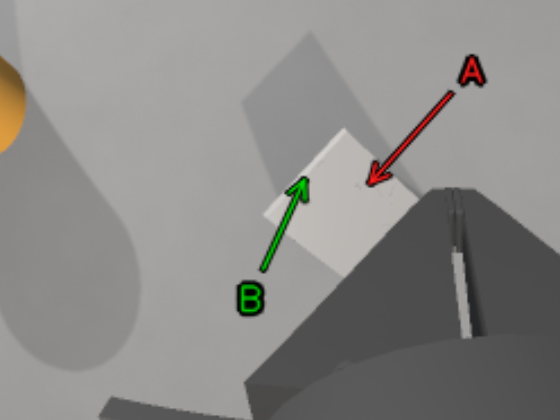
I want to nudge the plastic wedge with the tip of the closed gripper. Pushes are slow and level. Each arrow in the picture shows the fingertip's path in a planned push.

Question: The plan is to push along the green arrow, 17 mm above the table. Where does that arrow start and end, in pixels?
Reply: From (263, 269) to (304, 180)

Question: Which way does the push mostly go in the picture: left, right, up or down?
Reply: up

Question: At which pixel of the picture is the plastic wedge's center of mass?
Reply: (345, 206)

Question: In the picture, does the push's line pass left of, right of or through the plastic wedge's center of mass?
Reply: Left of it

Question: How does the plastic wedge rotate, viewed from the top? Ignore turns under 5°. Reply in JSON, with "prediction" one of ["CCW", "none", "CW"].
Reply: {"prediction": "CW"}
